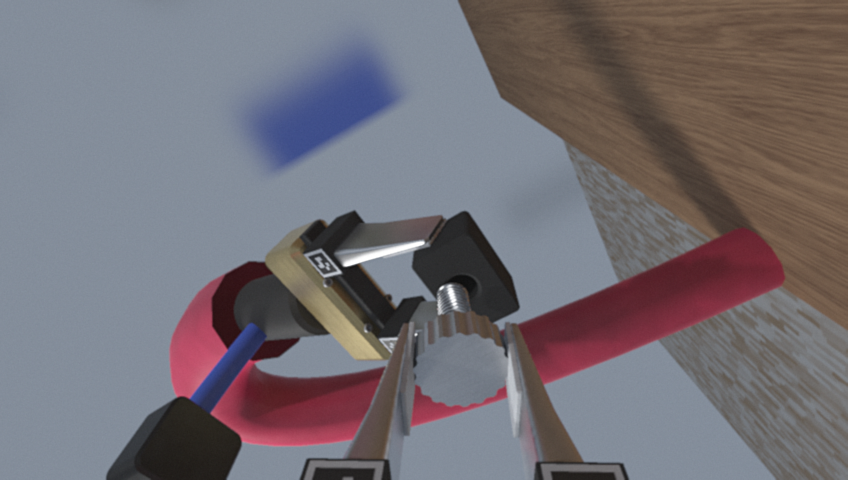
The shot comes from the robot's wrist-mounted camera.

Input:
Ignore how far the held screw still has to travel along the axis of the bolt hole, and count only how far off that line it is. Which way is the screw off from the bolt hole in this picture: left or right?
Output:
left
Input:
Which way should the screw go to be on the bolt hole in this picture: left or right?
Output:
right
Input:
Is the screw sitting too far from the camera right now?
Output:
No
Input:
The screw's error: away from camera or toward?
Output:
Toward the camera.
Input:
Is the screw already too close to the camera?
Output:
Yes
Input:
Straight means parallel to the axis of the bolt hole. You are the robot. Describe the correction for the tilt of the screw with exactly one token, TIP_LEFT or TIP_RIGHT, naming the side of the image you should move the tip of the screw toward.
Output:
TIP_RIGHT
